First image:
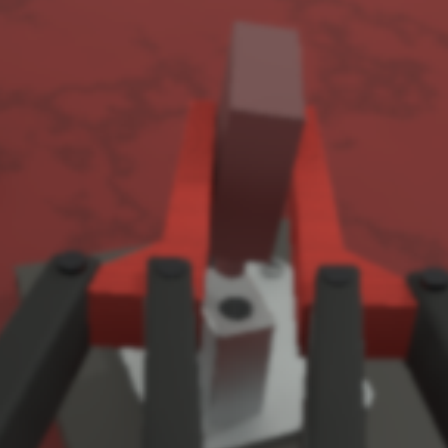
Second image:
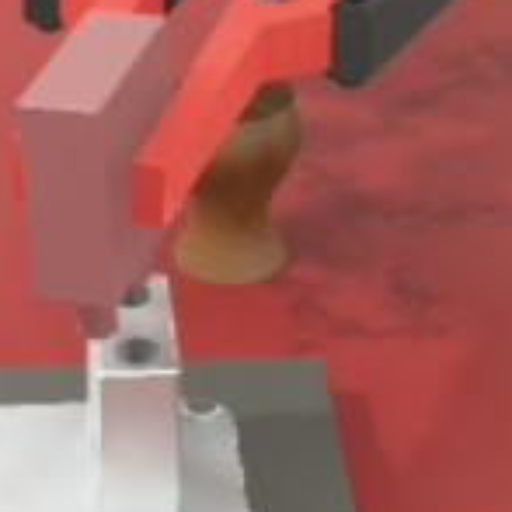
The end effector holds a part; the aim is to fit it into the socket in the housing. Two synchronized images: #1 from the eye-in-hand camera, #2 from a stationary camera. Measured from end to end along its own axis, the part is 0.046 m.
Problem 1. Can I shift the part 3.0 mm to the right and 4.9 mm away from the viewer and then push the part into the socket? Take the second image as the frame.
Not yet. Tilt the part's back end 5° to the right, pivoting on its bottom. Twist it 22° anticlockwise, as seen from its back end. Then make that move, and slide it straight in.
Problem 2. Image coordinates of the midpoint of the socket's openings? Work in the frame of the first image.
[221, 282]
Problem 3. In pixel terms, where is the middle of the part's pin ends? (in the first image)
[230, 244]
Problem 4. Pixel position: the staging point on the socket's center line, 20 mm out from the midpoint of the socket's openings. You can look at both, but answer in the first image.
[227, 212]
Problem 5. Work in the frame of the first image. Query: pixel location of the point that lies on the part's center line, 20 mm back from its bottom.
[245, 172]
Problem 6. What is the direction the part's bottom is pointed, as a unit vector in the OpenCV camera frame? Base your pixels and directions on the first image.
[-0.17, 0.89, 0.42]
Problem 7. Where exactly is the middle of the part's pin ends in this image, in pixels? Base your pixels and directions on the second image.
[115, 305]
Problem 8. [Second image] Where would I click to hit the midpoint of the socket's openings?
[133, 322]
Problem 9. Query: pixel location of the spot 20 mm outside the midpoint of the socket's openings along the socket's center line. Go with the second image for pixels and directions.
[133, 221]
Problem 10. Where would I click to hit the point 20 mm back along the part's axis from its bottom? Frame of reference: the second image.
[105, 200]
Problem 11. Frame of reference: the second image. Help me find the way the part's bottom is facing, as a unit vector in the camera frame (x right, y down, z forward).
[0.02, 0.86, 0.51]
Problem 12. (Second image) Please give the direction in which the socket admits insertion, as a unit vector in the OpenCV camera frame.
[-0.06, 0.85, 0.53]
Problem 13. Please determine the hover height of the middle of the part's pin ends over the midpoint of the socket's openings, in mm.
6.6
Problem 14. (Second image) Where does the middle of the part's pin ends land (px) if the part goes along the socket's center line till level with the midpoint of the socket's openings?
[115, 338]
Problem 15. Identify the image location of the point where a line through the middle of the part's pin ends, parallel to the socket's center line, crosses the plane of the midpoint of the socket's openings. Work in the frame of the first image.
[228, 266]
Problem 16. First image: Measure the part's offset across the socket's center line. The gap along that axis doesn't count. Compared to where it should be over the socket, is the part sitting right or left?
right
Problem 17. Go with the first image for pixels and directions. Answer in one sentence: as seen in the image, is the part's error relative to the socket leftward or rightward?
Its error is rightward.
